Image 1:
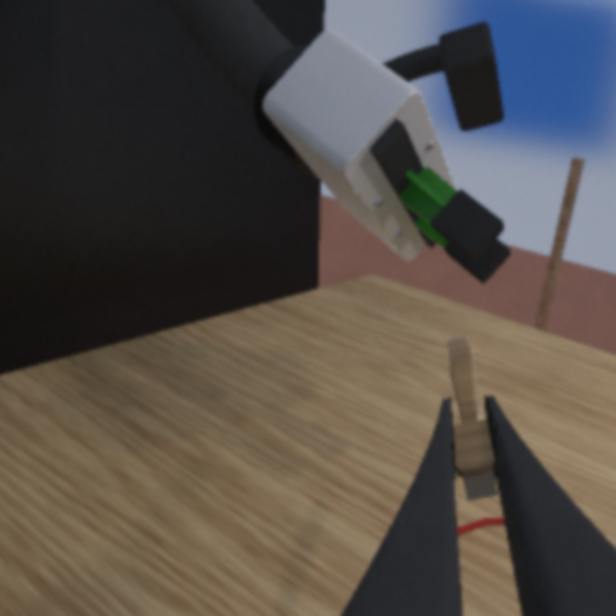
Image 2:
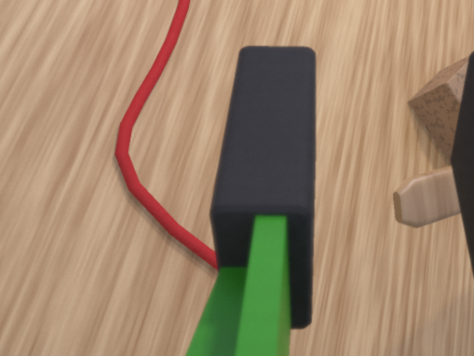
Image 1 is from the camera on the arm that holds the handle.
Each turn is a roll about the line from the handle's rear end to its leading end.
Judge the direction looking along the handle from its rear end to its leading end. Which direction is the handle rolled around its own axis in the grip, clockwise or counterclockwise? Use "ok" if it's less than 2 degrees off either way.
counterclockwise
